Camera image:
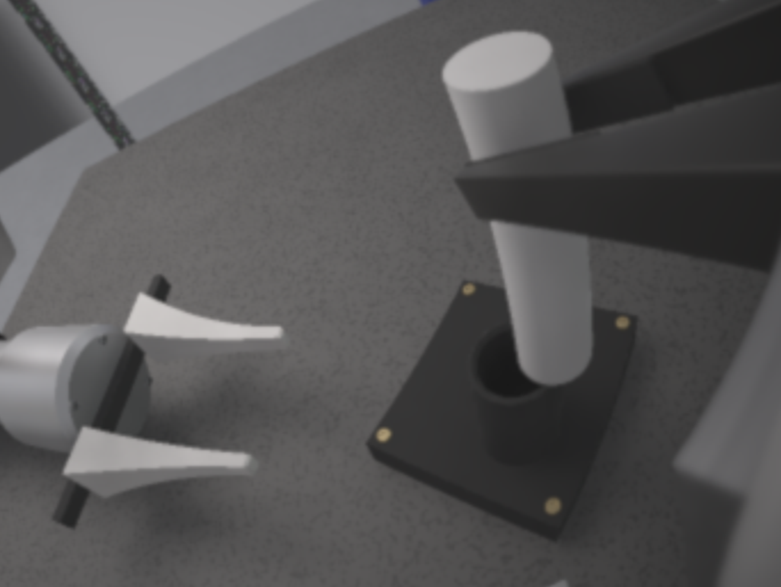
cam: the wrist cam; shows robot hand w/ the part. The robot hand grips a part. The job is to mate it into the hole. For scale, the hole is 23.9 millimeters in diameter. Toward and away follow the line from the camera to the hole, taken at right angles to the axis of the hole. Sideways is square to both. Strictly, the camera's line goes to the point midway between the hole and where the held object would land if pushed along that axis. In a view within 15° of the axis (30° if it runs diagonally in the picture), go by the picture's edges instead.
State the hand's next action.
Tilt the part's upper end 2° right, pivoting on its bottom. Shift the part 11.8 mm left and 7.4 mm away from the camera. Then push it straight in.
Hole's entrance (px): (515, 358)
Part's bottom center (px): (555, 350)
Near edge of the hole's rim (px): (515, 394)
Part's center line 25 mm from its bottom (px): (548, 284)
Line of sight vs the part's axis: 36°
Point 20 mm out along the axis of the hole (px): (509, 314)
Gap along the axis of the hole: 11.7 mm
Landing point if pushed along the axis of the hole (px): (555, 375)
